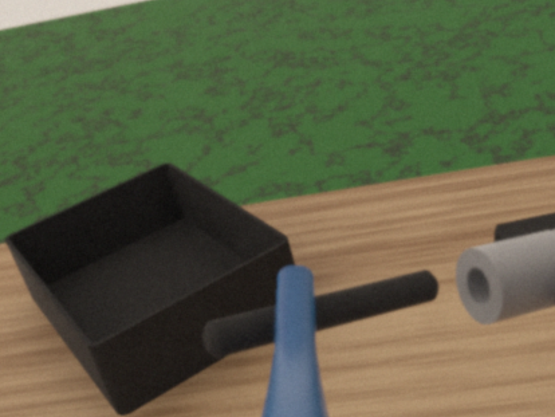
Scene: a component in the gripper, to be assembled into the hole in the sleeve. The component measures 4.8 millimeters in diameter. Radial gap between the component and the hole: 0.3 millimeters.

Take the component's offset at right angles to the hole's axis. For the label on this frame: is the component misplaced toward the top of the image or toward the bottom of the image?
Top
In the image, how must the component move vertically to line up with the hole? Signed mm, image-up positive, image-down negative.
-2 mm
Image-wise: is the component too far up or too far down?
Too far up
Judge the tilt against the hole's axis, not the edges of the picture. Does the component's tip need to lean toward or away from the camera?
It needs to lean toward the camera.
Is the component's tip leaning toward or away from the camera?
It's leaning away from the camera.
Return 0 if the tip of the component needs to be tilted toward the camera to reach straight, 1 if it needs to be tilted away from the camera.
0
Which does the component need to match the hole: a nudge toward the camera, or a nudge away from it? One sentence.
It needs a nudge toward the camera.
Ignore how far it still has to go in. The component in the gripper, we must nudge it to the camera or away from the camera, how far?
To the camera, 10 mm.
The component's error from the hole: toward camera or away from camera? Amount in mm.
Away from camera, 10 mm.
